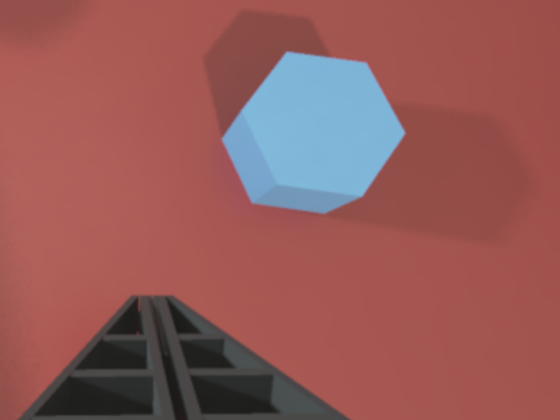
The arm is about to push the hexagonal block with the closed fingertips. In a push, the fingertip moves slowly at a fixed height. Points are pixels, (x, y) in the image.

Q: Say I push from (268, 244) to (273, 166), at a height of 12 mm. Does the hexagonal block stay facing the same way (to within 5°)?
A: No.
